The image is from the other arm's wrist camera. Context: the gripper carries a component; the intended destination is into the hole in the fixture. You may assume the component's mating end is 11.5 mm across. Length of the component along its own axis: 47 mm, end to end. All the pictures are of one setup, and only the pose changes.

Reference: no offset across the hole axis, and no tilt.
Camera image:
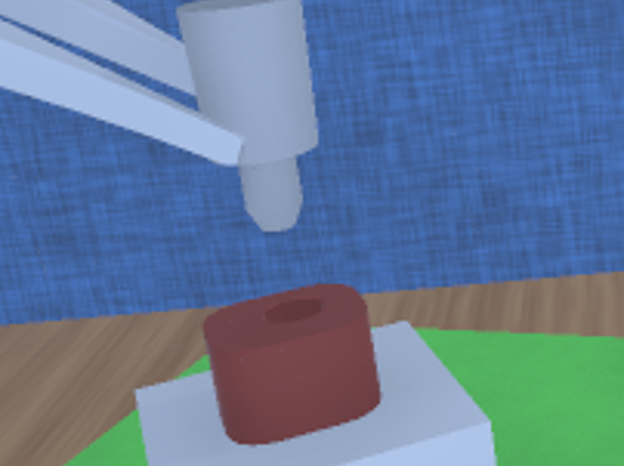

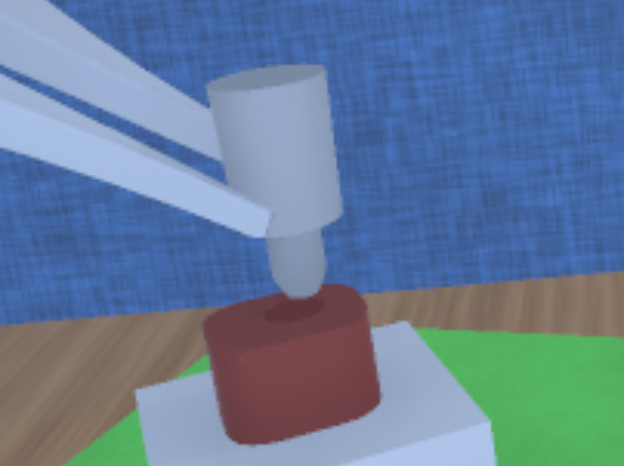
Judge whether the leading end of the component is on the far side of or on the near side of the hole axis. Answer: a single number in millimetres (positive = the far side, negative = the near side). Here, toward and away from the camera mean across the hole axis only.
3.3
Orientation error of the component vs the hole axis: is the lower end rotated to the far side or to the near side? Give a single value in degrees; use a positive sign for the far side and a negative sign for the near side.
0
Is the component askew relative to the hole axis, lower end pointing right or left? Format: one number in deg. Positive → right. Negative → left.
0
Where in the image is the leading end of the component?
(303, 292)
